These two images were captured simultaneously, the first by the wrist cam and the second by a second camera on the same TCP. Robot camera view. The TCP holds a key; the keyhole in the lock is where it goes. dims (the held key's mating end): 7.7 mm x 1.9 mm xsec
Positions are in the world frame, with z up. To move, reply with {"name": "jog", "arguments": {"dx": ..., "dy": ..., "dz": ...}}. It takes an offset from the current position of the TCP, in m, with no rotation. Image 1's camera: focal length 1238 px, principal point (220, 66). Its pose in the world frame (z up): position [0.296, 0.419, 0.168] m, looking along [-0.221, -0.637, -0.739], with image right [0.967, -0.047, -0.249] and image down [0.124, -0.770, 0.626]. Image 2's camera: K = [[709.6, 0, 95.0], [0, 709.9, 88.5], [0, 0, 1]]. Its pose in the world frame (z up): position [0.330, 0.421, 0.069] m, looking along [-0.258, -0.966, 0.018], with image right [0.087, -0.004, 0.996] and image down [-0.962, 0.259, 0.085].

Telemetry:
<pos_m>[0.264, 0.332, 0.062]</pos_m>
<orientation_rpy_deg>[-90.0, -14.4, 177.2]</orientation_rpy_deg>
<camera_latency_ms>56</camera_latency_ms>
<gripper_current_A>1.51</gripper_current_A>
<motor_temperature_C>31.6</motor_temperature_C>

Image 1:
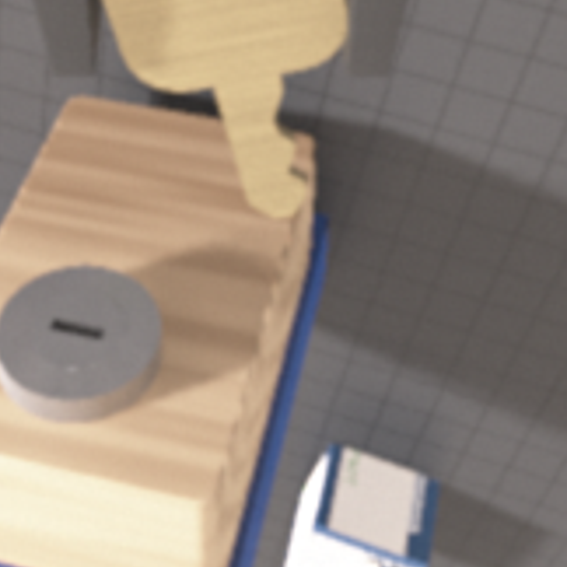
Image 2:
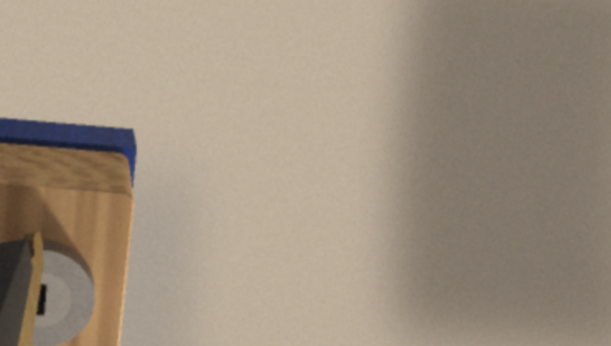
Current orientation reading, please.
[-90.0, -14.4, 177.2]
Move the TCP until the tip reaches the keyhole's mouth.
{"name": "jog", "arguments": {"dx": -0.031, "dy": -0.031, "dz": 0.001}}
